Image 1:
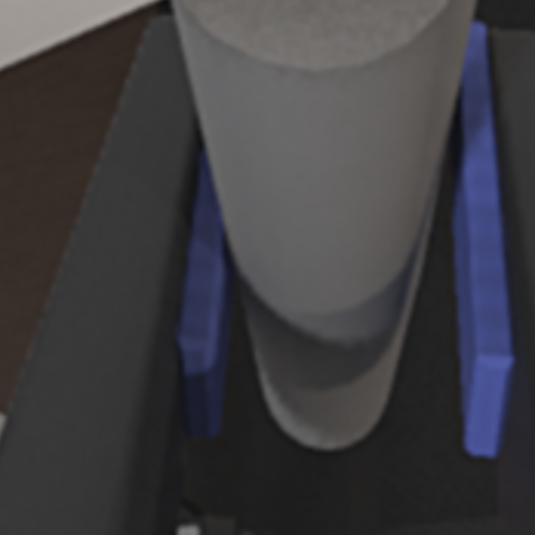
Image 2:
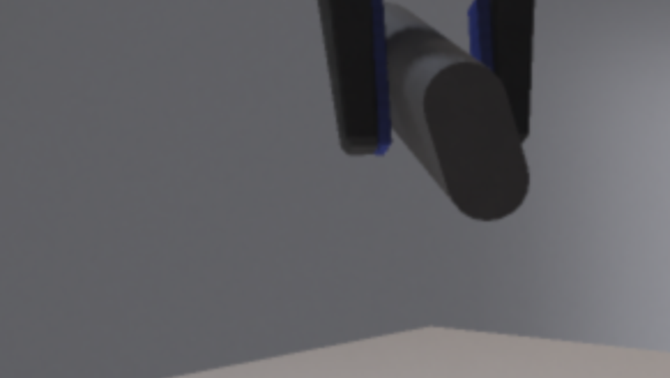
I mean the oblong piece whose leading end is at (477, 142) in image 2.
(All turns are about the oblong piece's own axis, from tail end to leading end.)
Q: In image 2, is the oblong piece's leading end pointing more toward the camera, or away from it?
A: toward
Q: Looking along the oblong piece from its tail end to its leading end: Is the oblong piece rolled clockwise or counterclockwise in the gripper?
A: clockwise
